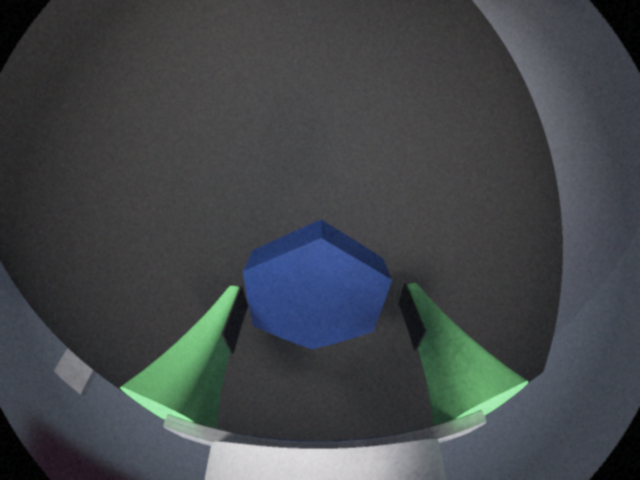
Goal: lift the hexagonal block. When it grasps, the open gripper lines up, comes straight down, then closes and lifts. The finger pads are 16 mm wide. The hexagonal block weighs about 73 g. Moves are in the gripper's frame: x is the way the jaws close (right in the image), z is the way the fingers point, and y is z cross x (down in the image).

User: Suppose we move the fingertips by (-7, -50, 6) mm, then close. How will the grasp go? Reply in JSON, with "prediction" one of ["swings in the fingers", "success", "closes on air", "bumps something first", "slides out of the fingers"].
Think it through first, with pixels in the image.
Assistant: Open fingertips: (215, 203) and (401, 199)
Their height above the table: 8 mm
Way in: clear.
Between the pads: nothing. They close 5 mm to the side of it.
Answer: {"prediction": "closes on air"}
